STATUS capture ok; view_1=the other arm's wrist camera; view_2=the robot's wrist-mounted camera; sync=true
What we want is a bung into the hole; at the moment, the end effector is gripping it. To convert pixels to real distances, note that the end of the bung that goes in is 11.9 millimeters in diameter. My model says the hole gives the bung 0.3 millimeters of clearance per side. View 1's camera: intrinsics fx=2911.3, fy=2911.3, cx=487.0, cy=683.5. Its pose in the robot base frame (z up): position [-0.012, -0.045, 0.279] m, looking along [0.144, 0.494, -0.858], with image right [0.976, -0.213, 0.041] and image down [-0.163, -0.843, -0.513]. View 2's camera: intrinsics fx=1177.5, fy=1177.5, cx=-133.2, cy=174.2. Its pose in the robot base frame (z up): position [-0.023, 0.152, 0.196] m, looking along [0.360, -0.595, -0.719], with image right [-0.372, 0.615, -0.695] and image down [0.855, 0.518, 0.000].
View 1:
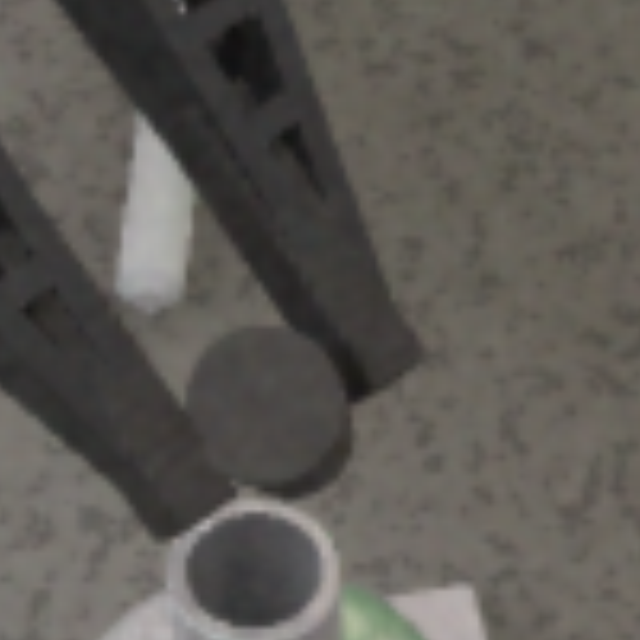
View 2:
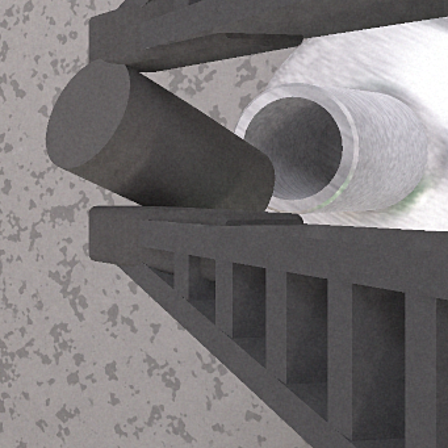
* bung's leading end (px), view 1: [292, 436]
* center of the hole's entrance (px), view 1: [254, 569]
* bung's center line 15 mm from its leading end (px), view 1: [273, 415]
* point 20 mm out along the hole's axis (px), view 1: [247, 439]
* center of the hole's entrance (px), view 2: [291, 148]
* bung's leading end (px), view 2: [235, 193]
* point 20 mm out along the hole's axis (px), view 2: [210, 145]
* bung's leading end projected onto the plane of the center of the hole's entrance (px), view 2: [294, 192]
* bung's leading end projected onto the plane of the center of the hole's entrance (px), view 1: [294, 534]
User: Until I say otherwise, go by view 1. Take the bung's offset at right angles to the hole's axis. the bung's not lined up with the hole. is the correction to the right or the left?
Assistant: to the left
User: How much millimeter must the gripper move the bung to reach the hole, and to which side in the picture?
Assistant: 3.7 mm to the left
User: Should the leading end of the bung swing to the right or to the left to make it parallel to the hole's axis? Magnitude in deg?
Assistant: 6 degrees left
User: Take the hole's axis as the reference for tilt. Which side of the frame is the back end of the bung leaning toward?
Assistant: Left
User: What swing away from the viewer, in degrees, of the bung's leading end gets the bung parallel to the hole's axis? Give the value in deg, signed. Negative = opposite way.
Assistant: -29
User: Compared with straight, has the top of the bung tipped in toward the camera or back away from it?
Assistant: It has tipped 29 degrees in toward the camera.
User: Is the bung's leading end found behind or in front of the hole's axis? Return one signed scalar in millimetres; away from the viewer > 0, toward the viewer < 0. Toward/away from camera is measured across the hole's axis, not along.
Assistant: +3.7
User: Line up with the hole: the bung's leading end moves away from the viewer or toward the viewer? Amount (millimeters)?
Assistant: 3.7 mm toward
